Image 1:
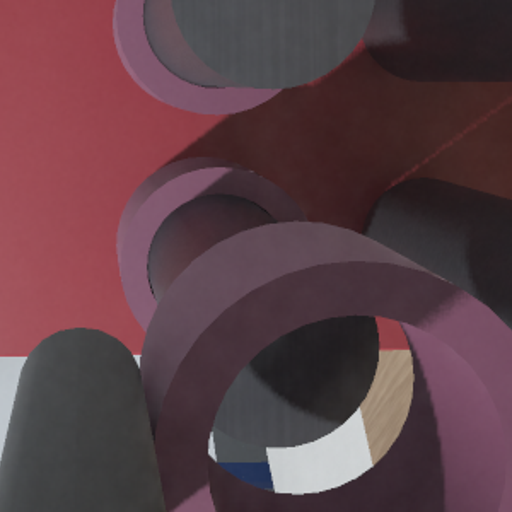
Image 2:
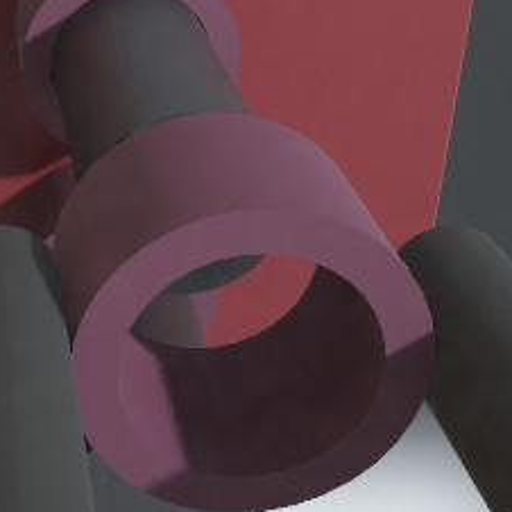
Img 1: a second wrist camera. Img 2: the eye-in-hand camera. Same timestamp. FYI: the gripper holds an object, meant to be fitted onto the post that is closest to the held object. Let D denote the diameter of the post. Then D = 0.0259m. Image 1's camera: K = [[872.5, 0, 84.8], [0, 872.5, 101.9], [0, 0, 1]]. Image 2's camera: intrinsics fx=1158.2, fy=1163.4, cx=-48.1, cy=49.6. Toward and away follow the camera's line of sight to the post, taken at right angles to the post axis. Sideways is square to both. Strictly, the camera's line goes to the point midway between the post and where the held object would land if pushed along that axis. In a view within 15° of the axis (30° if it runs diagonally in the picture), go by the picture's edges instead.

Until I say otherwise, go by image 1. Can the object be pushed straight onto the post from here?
Yes. It's lined up and straight, so guide it straight on.

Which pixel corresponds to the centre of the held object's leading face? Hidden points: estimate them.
(297, 379)

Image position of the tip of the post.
(277, 347)

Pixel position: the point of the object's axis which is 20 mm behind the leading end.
(350, 454)

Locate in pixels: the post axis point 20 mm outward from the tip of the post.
(319, 406)

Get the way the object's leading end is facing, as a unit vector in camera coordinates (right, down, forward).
[0.00, -0.02, 1.00]

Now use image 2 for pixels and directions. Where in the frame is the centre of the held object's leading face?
(206, 252)

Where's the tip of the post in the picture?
(185, 206)

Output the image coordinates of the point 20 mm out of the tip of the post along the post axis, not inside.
(220, 295)

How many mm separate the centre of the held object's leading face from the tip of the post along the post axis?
11 mm

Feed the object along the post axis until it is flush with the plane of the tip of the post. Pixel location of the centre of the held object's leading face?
(187, 205)

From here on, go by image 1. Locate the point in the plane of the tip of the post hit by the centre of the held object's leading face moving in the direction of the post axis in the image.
(275, 348)

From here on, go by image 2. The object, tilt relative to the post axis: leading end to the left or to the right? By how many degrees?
0°
